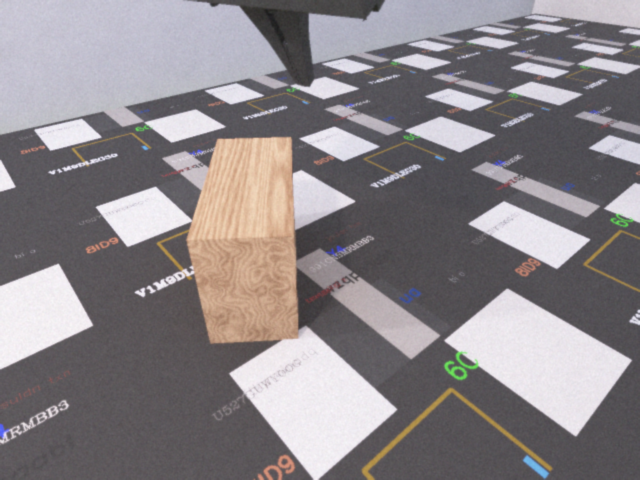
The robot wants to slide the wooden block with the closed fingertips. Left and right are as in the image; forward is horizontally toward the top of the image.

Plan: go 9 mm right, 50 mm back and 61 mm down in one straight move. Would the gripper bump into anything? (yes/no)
no
